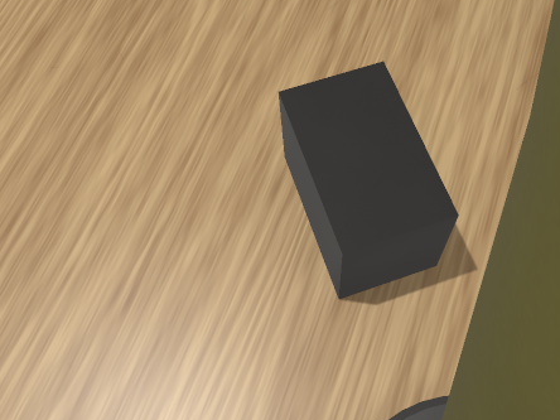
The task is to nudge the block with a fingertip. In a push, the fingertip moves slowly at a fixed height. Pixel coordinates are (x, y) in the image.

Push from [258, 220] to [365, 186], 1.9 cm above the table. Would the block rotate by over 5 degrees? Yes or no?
No

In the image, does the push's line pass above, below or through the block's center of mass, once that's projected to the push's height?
Through it

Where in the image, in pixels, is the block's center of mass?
[360, 182]
